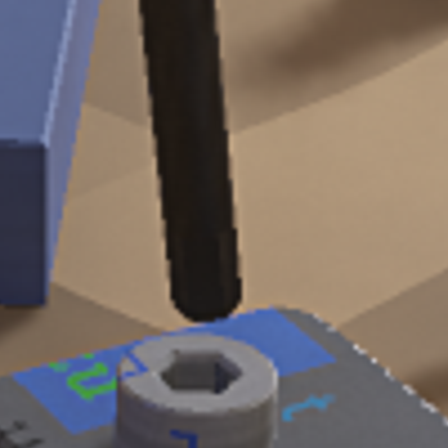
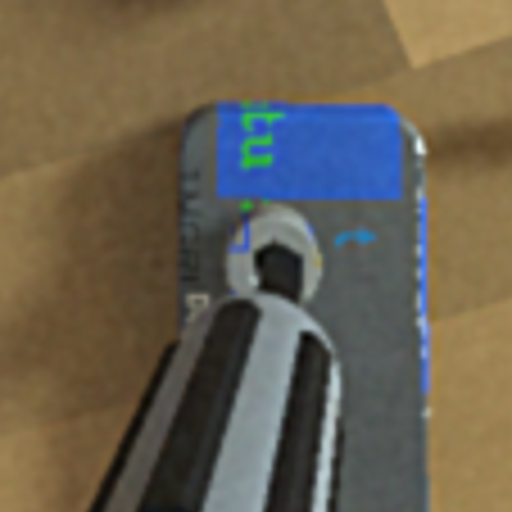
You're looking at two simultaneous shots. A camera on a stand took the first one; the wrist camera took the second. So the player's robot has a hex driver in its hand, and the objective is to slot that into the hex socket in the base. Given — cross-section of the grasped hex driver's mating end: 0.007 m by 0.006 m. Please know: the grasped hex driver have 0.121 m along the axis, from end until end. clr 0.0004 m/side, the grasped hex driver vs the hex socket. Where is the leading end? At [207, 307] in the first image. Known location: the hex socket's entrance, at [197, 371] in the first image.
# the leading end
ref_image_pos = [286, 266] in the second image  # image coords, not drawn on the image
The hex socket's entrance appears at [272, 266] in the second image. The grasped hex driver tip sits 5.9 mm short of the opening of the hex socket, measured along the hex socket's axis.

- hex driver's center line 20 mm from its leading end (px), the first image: [189, 127]

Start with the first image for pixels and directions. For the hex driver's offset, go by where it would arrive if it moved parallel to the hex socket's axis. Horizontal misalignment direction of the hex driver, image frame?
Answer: right

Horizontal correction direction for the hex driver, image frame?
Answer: left
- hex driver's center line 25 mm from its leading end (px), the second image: [272, 315]

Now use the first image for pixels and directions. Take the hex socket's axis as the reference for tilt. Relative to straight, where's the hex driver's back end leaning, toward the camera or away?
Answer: It's leaning toward the camera.

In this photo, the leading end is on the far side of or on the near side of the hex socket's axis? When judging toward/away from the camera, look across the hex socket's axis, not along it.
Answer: far side

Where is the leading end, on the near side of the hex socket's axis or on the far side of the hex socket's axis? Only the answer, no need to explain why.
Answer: far side
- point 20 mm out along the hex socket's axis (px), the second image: [279, 303]

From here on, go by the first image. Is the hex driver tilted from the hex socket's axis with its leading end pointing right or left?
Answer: right

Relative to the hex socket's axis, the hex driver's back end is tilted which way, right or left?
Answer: left
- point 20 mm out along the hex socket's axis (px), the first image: [204, 188]
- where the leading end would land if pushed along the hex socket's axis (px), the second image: [284, 256]
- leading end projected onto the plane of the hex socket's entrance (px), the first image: [205, 359]
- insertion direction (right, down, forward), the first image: [-0.06, 0.82, 0.57]
